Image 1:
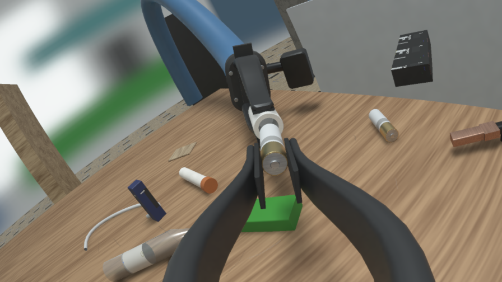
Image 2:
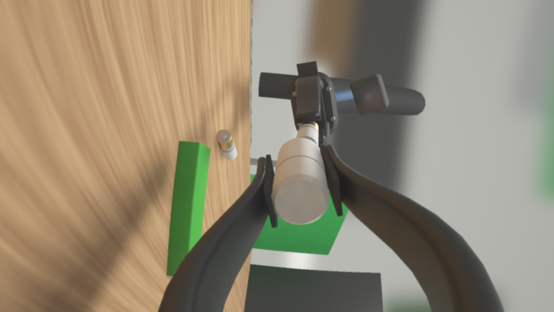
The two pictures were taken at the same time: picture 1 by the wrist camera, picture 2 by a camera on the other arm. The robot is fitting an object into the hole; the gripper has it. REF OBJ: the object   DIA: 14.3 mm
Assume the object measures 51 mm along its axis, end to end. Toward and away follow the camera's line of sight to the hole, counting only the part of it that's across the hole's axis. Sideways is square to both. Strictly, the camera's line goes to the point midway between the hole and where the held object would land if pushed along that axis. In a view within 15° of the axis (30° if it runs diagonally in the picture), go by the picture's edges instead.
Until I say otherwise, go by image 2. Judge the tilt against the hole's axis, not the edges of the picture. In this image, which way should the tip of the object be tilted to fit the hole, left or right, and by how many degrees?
Right, 4 degrees
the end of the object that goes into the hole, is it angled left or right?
left
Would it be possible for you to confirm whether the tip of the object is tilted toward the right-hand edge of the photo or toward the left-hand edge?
It is tilted toward the left-hand edge.
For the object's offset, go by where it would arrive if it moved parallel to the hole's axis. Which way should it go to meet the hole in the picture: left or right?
Left
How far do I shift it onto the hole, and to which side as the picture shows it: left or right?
3.3 mm to the left
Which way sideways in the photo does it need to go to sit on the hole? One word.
left
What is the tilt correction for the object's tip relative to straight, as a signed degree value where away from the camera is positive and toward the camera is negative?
+5°
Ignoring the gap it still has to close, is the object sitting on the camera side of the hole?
No
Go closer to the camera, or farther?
Closer.
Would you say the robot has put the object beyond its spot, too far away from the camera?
Yes
